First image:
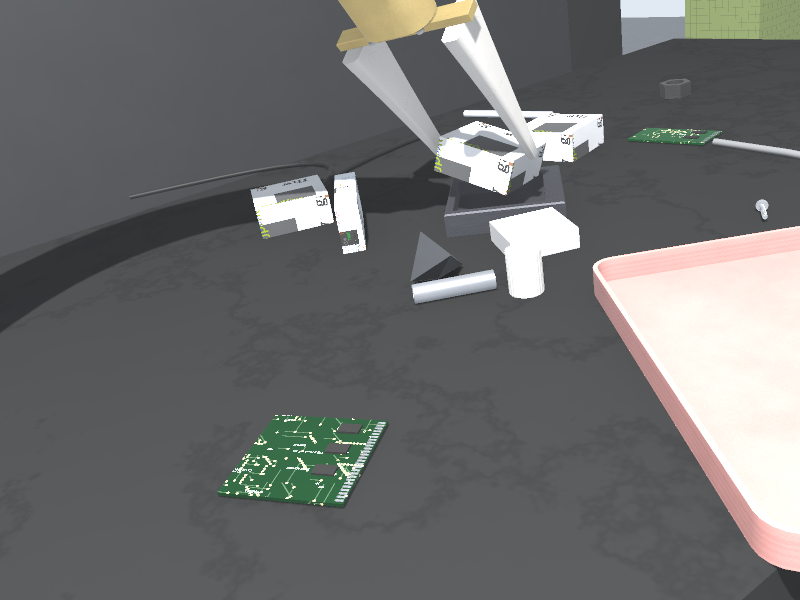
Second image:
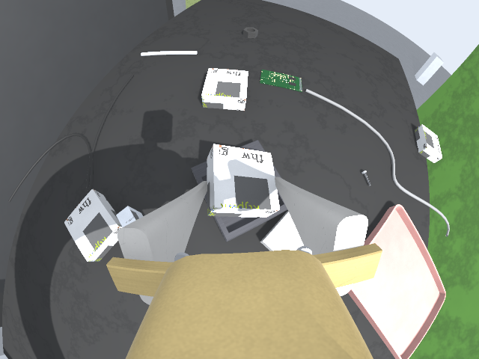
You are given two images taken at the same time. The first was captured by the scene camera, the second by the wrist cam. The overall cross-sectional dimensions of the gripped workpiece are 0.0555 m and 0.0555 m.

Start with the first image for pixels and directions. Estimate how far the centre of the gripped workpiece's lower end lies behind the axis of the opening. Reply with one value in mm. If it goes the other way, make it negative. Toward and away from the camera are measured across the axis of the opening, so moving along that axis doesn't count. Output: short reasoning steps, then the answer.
The first image: leading end at (487, 173), opening at (499, 190)
The second image: leading end at (236, 187), opening at (242, 190)
Let g be the gap along the axis, d the offset away from the first image's camera, and s the offset to the right in the first image
s ≈ -7.0 mm
In the first image it looks 13.5 mm out along the axis: 0.95 g + 0.32 d = 13.5
In the second image it looks -6.5 mm across the axis (right is positive): -0.74 d + 0.68 s = -6.5
Solving: g = 13.4 mm, d = 2.4 mm
Final answer: 2.4
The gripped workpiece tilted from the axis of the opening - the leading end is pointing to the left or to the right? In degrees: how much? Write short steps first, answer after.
Leading end at (487, 173)
20 mm back along its center line: (492, 145)
If it were straight, that would be at (483, 145)
The difference has a component of 8.7 px to the right
At about 1.46 px/mm, that's 8.7 / 1.46 = 6.0 mm
Its tail end leans asin(6.0 / 20) = 17° that way, so its leading end points to the left
Final answer: left, 17°
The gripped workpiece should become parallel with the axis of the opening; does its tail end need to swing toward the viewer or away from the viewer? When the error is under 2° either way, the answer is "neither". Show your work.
If it were straight, the gripped workpiece would be seen about 73° from end-on
It's seen about 70° from end-on
Its tail end leans 73 - 70 = 3° toward the viewer, so its leading end points away from the viewer
Final answer: away
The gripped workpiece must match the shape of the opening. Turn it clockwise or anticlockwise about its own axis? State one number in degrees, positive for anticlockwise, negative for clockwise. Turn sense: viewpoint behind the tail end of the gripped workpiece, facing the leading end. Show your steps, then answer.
Across its leading end, its midline runs from (452, 161) to (522, 185)
Matched to the opening, that would run from (448, 166) to (526, 179)
So it's rolled about 24° clockwise
Final answer: 24
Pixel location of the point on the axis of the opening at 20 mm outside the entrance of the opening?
(496, 163)
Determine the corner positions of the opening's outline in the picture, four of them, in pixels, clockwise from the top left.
(458, 182), (542, 172), (545, 200), (452, 211)
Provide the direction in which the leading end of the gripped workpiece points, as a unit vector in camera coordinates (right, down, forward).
[-0.14, 0.86, 0.50]
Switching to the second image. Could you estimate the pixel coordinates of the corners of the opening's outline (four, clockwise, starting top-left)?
(201, 177), (254, 153), (284, 204), (228, 233)
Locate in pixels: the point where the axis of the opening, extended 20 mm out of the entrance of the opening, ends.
(244, 184)
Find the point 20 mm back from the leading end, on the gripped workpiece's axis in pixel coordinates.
(244, 178)
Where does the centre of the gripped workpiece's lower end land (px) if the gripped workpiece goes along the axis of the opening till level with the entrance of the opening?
(235, 192)
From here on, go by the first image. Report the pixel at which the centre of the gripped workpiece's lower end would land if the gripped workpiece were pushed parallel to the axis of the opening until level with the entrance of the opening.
(489, 191)
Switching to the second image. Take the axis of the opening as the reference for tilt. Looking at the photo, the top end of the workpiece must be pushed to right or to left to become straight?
left
